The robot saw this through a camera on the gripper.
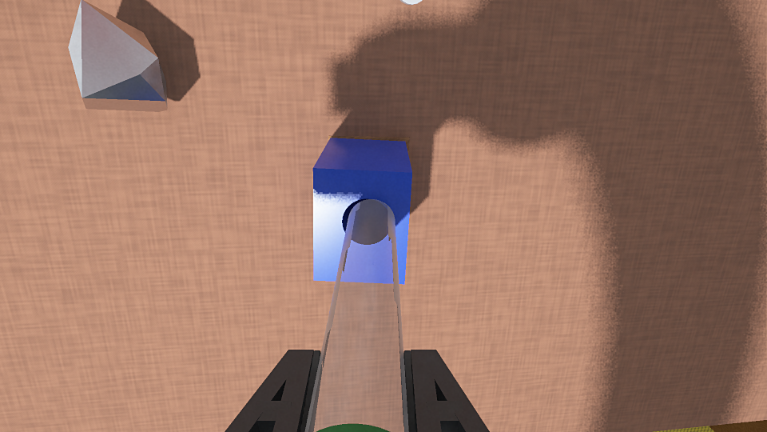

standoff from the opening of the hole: 1.1 mm
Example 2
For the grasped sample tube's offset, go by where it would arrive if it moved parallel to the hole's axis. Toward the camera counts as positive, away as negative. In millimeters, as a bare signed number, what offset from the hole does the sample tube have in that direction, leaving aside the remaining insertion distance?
1.2
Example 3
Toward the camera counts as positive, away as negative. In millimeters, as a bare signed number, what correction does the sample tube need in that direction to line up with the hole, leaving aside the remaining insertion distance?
-1.2
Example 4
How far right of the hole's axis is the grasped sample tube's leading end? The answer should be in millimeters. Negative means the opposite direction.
1.6
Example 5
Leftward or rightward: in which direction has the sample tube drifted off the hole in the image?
Rightward
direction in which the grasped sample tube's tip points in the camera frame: [0.00, -0.34, 0.94]
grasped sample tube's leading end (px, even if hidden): [371, 220]
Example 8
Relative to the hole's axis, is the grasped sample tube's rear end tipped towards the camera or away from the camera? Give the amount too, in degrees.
0.0°
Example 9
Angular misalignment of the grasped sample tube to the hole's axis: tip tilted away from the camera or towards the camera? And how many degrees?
0.0°
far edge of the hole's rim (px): [364, 244]
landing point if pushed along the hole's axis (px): [371, 219]
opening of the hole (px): [366, 222]
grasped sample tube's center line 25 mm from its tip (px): [369, 253]
